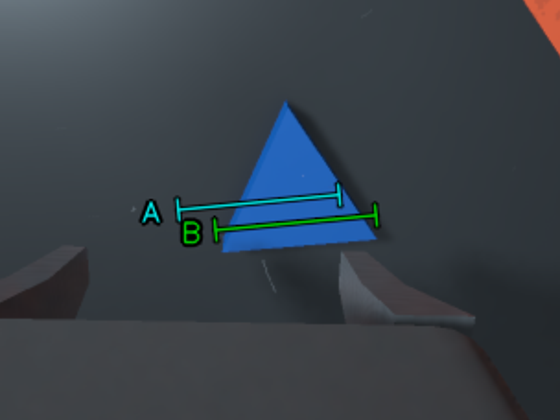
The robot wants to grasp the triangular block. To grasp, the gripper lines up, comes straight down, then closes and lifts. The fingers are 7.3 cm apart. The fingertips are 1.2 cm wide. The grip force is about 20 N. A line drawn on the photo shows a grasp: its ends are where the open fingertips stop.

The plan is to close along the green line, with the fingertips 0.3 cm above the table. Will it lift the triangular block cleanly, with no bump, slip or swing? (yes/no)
yes
